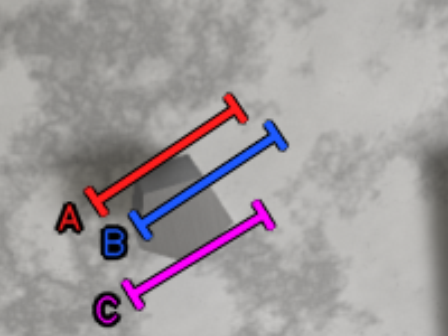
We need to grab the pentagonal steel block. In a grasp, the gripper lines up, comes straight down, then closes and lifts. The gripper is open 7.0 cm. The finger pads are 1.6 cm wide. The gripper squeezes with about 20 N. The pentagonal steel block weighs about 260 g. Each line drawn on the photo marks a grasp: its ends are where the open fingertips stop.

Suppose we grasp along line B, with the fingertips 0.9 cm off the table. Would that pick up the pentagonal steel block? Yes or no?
No
